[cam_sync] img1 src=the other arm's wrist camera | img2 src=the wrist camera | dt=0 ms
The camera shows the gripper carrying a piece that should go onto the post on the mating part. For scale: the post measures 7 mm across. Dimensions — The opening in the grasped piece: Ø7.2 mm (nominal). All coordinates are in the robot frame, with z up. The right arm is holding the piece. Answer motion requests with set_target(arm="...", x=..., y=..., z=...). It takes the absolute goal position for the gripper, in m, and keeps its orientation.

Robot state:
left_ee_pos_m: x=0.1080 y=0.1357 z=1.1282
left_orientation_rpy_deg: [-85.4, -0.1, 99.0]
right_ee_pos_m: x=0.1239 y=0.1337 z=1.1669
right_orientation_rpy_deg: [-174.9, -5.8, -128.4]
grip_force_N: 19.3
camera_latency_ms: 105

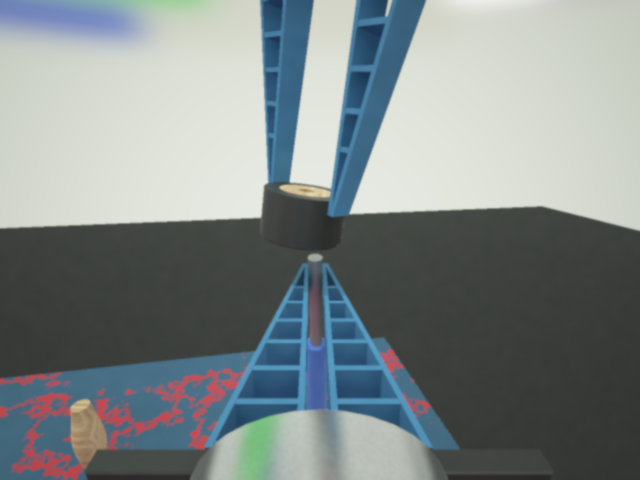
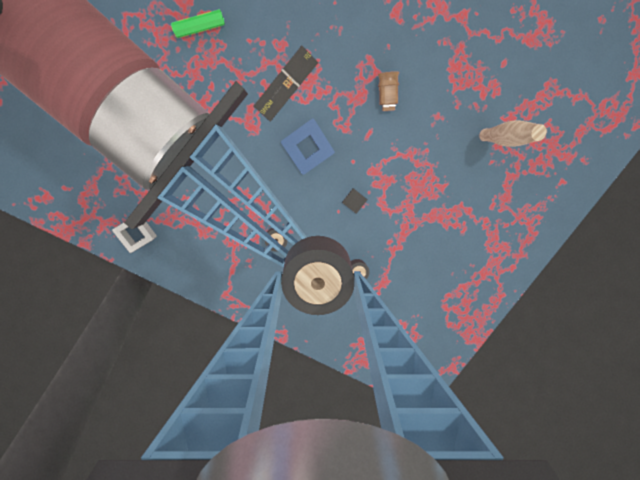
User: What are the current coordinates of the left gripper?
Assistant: x=0.1080 y=0.1357 z=1.1282
